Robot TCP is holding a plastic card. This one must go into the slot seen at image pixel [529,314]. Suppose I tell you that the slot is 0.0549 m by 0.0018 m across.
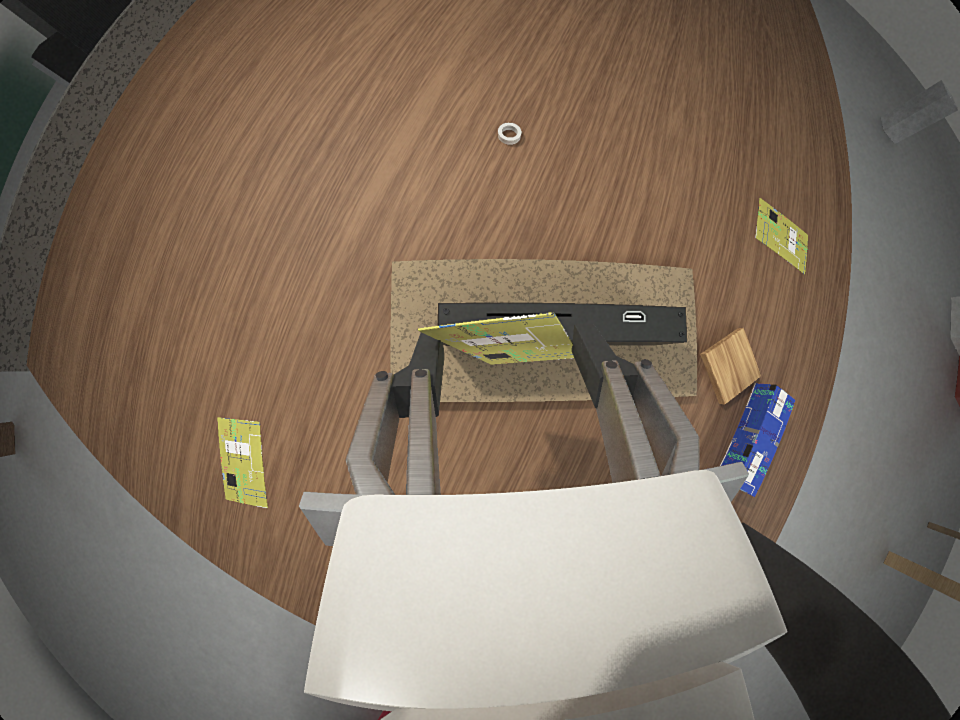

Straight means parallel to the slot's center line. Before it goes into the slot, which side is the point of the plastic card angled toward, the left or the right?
It's angled toward the right.
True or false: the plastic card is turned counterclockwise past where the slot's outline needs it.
True
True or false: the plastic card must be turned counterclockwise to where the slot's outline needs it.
False
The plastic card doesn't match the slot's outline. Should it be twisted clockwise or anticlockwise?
clockwise
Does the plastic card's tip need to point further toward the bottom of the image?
No
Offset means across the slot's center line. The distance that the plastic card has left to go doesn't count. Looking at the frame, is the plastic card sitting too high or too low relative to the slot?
Too low
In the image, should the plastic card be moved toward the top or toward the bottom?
Top
